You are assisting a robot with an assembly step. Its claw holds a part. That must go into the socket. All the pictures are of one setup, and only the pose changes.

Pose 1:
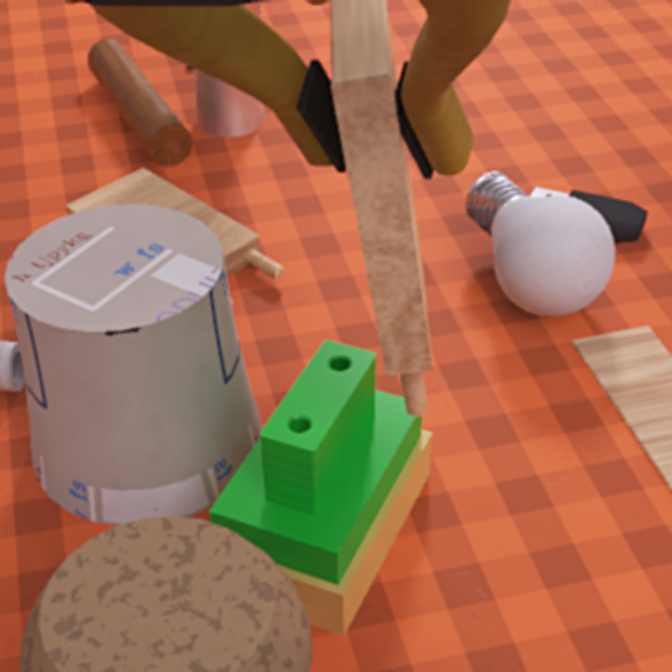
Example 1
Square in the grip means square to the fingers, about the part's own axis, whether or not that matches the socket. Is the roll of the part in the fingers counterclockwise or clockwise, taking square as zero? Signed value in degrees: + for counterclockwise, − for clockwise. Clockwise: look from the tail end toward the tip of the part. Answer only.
+24

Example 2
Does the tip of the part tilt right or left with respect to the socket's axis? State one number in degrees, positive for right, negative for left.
+9

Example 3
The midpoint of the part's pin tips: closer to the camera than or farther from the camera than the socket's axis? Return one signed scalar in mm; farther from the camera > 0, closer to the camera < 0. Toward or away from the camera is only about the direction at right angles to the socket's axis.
-8.0

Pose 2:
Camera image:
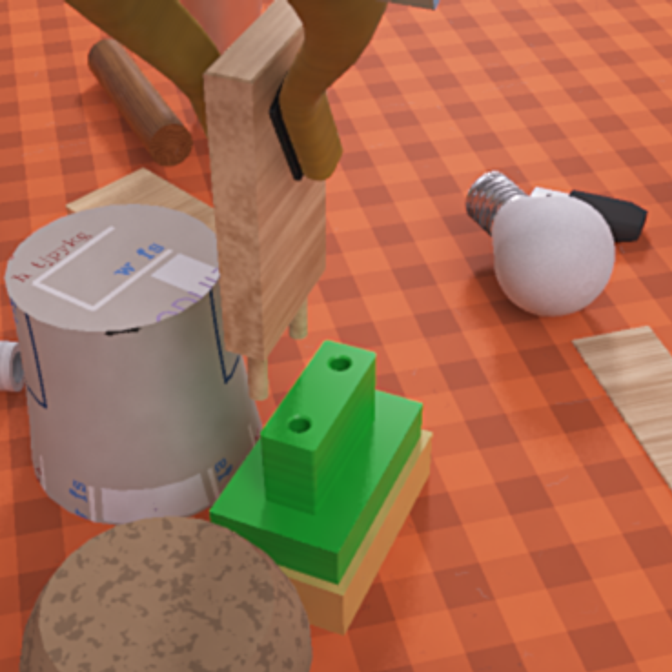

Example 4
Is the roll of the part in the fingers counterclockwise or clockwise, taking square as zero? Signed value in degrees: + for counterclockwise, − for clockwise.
+4

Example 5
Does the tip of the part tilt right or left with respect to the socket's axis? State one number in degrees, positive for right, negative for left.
-1

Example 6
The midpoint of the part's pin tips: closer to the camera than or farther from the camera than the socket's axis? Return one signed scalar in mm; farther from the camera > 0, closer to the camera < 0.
+6.9

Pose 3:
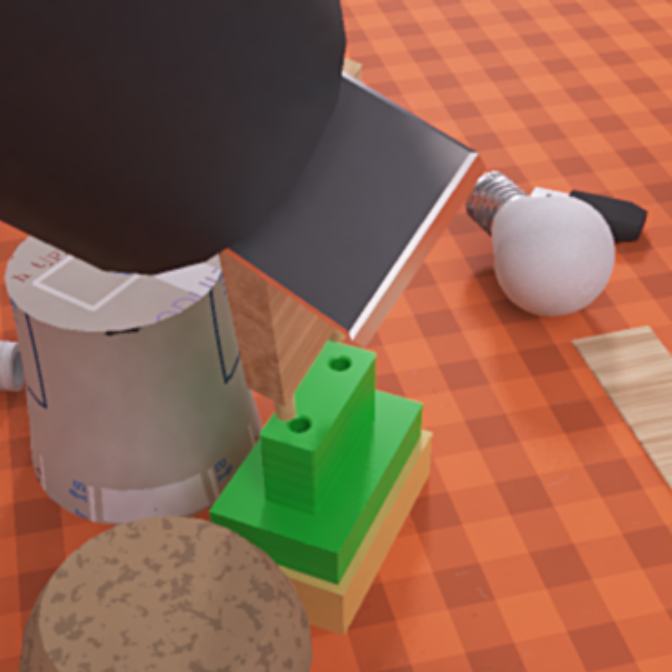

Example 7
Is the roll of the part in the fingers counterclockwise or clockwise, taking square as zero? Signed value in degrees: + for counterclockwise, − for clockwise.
+11

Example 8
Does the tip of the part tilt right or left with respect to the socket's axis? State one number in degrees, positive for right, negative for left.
+2

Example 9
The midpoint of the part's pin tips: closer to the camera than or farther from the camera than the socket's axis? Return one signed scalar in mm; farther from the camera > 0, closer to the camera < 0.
-1.2

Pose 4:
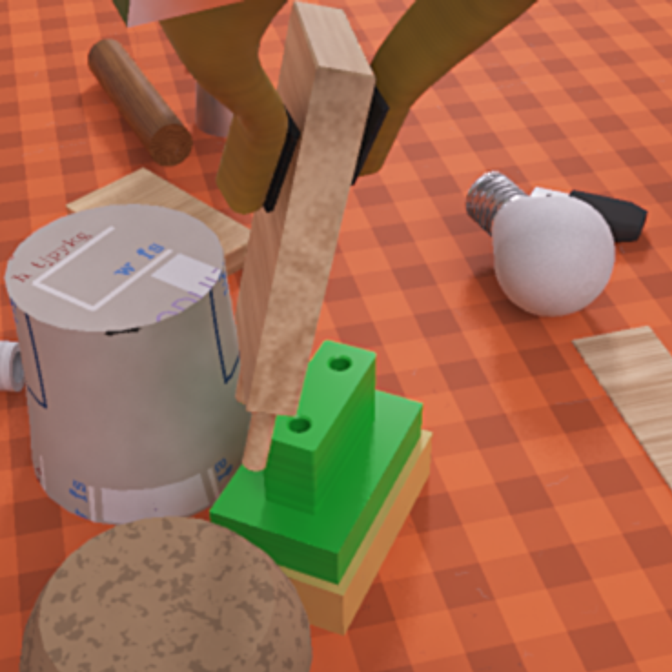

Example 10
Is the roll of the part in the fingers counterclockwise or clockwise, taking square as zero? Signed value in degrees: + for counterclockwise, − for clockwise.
-26

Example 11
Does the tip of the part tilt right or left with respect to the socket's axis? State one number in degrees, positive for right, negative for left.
-14

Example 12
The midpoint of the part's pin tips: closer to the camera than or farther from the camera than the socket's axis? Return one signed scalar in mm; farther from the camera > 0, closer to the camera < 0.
-25.9

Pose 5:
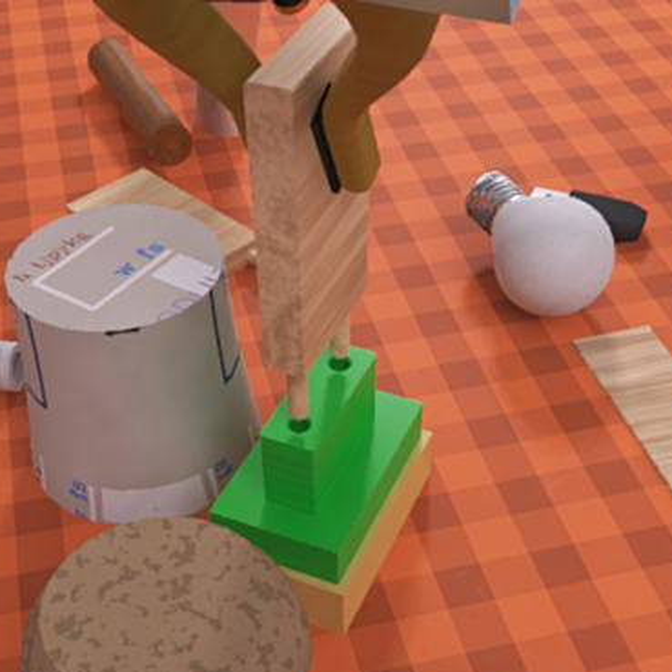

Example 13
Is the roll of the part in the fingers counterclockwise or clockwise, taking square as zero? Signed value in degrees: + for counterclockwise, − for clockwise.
0

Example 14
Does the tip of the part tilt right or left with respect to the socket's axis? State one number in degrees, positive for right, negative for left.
0

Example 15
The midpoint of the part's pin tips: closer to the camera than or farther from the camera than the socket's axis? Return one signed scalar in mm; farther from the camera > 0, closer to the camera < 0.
0.0

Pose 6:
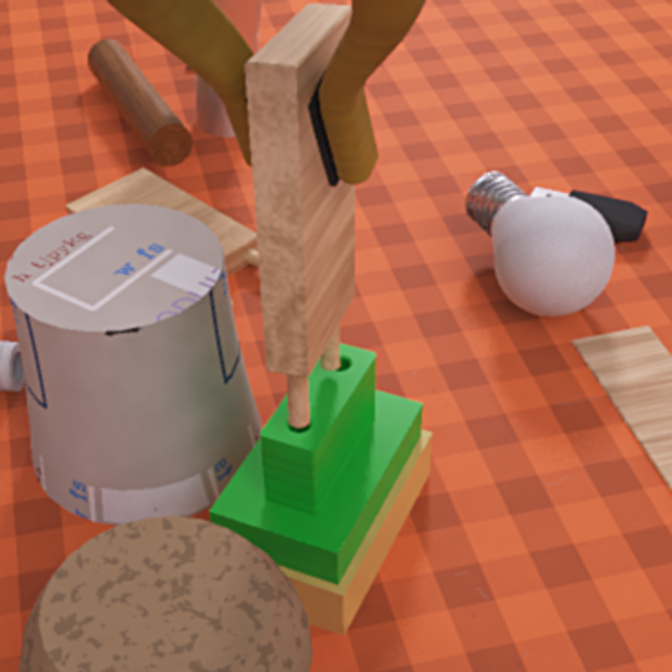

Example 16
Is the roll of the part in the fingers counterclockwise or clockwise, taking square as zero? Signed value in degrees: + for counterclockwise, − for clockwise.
+7

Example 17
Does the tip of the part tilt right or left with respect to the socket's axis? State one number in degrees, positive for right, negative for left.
0

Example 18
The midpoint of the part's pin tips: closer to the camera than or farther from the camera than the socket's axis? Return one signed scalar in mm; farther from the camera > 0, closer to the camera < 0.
-3.9

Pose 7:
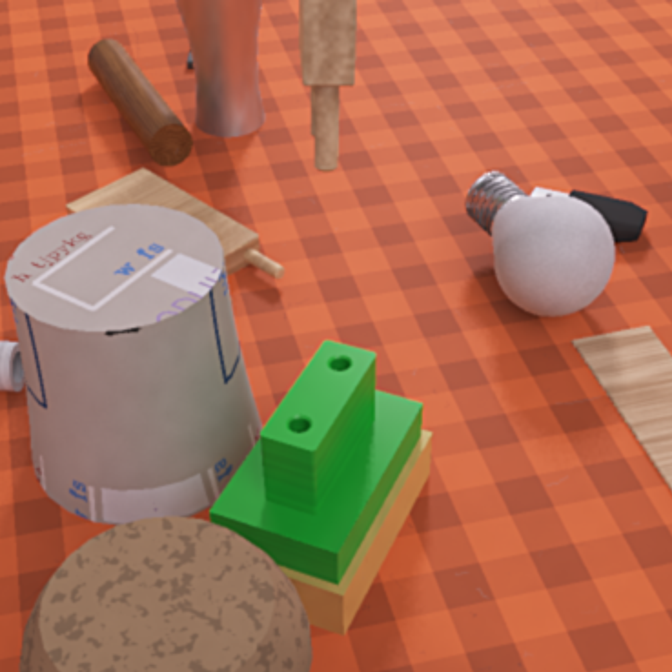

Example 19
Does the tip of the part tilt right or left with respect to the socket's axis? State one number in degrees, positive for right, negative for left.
-2

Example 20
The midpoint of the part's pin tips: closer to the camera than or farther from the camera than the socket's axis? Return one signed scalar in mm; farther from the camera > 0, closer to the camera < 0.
+6.9

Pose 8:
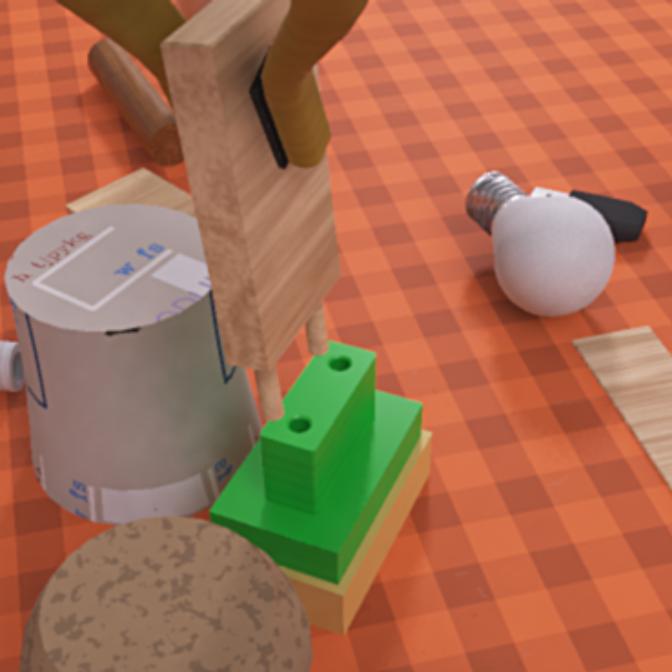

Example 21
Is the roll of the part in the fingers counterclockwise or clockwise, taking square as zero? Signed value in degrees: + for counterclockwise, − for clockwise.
0

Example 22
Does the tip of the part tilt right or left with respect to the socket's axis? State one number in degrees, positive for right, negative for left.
+5

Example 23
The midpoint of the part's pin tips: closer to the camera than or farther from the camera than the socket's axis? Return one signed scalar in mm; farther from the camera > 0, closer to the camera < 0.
-12.9
